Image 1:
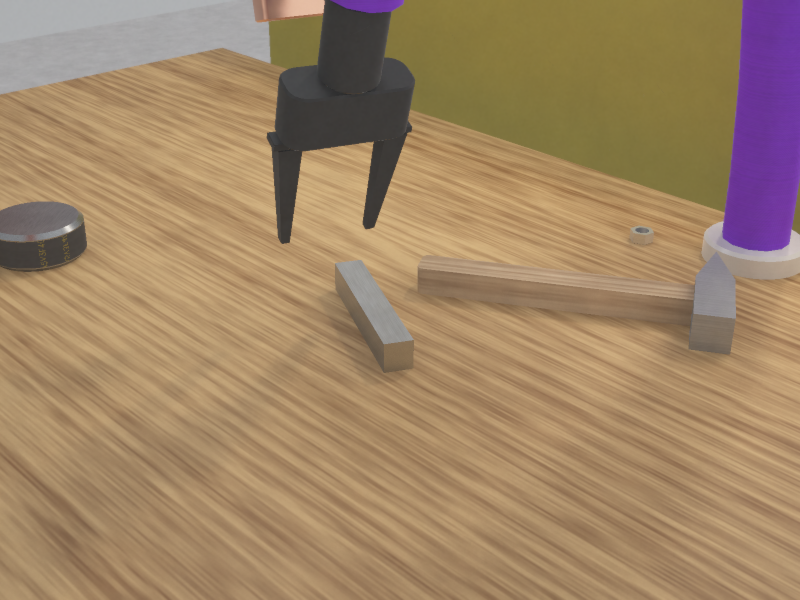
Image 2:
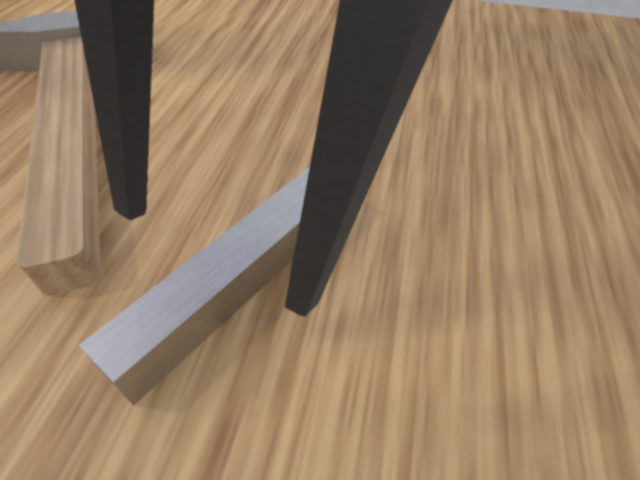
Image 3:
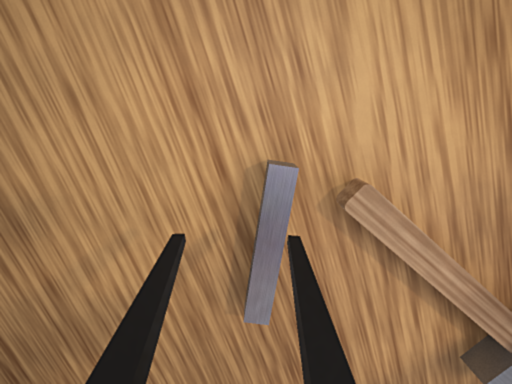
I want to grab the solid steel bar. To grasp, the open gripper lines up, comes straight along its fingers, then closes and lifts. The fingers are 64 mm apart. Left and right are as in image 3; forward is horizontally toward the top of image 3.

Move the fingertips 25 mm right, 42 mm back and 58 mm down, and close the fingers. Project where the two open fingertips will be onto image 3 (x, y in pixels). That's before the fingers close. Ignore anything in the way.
(234, 252) and (306, 253)

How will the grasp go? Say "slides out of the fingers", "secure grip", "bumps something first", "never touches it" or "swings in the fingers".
secure grip
